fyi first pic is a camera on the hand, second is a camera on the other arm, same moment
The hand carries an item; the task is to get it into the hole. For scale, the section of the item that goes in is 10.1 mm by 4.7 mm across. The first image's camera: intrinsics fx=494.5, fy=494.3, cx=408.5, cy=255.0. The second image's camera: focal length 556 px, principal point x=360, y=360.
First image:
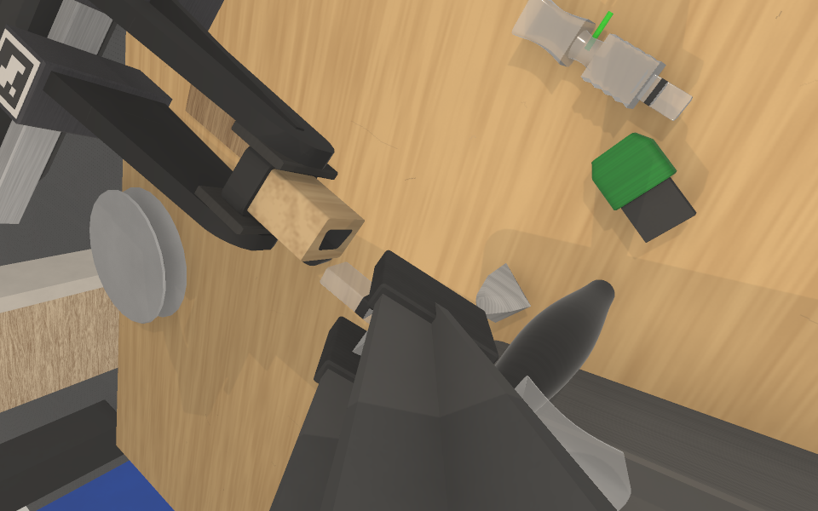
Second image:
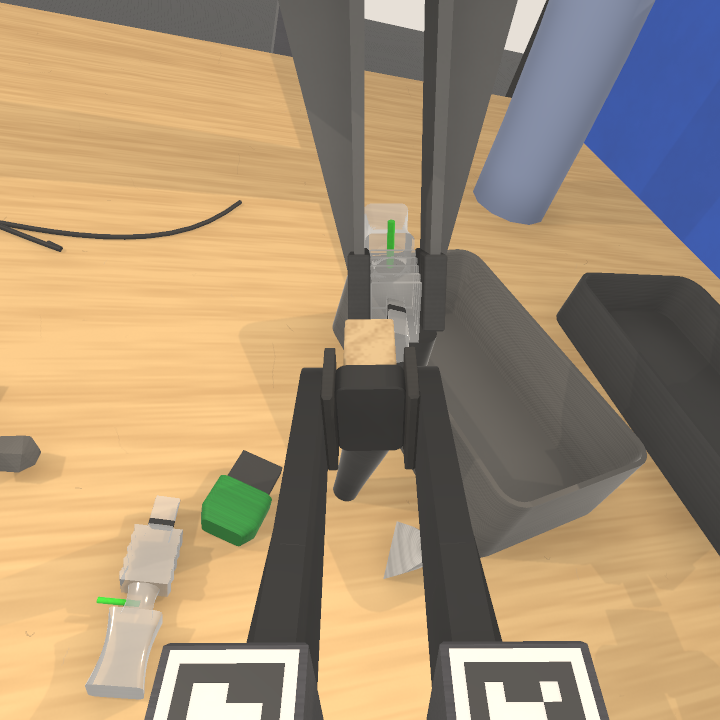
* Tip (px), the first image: x=332, y=272
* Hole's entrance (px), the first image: x=334, y=239
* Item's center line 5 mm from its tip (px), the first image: x=348, y=285
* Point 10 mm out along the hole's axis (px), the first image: x=367, y=268
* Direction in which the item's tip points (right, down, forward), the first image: [-0.77, -0.61, 0.18]
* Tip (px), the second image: x=399, y=348
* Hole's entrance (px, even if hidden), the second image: x=369, y=346
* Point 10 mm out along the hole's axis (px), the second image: x=369, y=321
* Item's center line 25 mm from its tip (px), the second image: x=393, y=297
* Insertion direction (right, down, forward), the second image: [0.00, 0.66, -0.75]
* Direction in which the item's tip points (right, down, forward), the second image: [0.01, 0.60, -0.80]
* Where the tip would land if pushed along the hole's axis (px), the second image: x=399, y=355
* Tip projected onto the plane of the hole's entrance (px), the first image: x=323, y=264
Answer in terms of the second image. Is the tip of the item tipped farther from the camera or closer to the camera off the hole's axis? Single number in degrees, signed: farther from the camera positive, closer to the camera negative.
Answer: -5
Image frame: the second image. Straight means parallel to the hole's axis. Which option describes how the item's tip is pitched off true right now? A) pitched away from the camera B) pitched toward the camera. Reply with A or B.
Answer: B
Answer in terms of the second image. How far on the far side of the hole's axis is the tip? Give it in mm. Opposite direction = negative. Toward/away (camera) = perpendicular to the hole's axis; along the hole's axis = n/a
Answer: 3.2
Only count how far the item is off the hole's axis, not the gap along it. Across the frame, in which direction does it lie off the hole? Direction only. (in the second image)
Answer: right
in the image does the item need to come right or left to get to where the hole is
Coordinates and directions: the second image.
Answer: left
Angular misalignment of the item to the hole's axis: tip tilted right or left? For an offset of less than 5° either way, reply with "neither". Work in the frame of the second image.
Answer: neither
